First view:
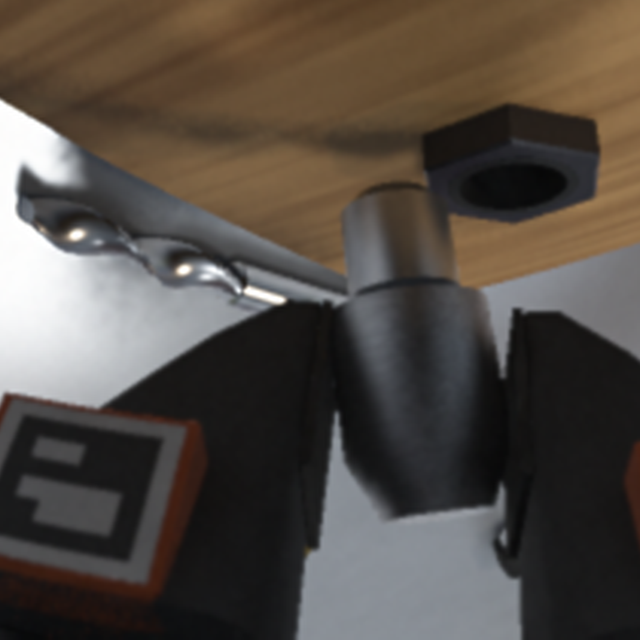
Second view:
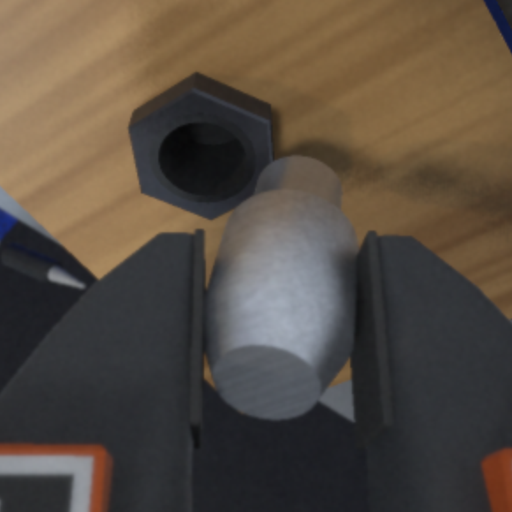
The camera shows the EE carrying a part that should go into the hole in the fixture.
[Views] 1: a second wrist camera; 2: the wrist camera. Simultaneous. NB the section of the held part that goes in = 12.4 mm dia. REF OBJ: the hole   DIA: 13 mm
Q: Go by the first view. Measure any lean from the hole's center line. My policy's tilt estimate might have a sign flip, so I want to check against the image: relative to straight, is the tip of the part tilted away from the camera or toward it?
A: The tip is tilted toward the camera.

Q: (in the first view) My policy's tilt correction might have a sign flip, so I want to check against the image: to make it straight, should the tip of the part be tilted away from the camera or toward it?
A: The tip should be tilted away from the camera.

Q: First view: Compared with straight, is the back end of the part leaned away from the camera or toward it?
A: Away from the camera

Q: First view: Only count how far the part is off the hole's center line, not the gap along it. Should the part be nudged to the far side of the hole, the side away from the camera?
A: Yes

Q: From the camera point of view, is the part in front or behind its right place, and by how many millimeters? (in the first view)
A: In front, 3.1 mm

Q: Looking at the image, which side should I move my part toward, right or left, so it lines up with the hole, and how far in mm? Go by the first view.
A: Right, 14.3 mm

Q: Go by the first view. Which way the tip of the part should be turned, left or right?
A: It should be turned to the right.
